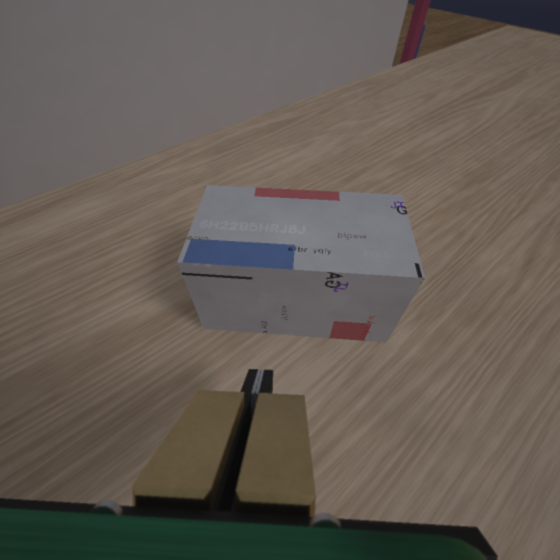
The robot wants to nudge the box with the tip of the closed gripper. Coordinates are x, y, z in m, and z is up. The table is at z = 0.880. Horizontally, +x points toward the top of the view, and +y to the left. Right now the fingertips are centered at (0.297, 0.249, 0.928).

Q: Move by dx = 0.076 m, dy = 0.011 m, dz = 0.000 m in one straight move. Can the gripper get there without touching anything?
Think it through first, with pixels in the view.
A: Path of the gripper's tip: (260, 389) to (246, 255)
Height above the table: 0.048 m to 0.048 m
After 0.047 m, a finger hits the box at (261, 281).
Answer: No

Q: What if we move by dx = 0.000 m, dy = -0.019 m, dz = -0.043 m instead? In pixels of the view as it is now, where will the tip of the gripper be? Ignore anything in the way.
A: (300, 416)

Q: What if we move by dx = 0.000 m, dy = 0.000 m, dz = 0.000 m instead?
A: (260, 389)
